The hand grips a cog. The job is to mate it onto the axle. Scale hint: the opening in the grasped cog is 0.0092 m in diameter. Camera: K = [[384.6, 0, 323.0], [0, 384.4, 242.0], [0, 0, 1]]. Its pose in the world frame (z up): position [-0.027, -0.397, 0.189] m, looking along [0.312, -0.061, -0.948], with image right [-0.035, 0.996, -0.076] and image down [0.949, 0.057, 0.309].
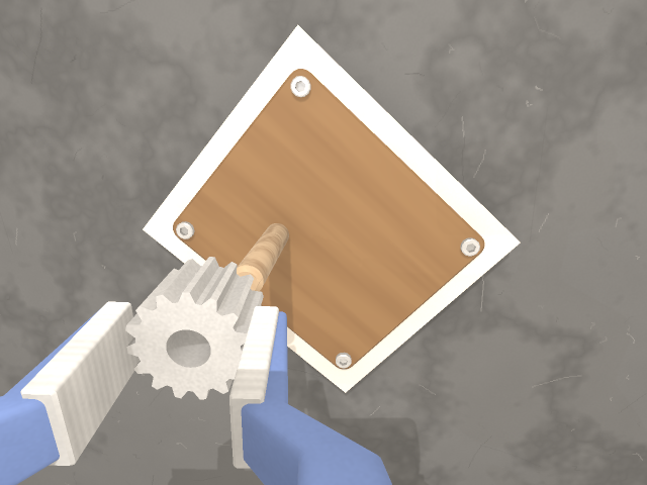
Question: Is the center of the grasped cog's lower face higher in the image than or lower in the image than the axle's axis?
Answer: lower
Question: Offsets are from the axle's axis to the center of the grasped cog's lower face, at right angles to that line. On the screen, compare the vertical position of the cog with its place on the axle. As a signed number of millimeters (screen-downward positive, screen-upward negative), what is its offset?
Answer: +2.2 mm
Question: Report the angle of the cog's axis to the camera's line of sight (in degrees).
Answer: 33
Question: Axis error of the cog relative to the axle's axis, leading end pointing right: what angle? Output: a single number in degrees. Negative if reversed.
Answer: -4
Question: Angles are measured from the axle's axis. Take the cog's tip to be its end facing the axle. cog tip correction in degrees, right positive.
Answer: 4
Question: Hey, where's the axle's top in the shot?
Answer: (246, 282)
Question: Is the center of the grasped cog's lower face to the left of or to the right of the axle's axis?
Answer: left
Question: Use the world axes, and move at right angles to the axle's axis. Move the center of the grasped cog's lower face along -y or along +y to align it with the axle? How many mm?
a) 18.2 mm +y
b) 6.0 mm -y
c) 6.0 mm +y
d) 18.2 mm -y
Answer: c
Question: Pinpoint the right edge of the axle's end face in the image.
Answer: (257, 282)
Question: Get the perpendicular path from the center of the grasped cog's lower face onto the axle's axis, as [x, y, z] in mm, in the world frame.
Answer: [-2.4, 6.0, 0.0]
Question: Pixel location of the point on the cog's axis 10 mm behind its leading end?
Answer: (200, 326)
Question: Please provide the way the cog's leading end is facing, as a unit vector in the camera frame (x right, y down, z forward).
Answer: [0.00, -0.34, 0.94]
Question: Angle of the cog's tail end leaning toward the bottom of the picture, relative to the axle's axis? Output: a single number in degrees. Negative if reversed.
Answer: +2
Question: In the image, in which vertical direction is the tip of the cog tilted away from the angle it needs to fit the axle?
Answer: Up
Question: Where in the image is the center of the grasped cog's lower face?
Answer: (212, 304)
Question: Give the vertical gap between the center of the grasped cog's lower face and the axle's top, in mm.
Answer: 9.3
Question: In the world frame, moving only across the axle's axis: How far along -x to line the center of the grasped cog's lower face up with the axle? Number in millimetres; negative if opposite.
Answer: +2.4
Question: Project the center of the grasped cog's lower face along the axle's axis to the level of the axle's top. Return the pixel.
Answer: (224, 289)
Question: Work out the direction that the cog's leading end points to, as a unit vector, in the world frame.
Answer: [-0.03, -0.08, -1.00]
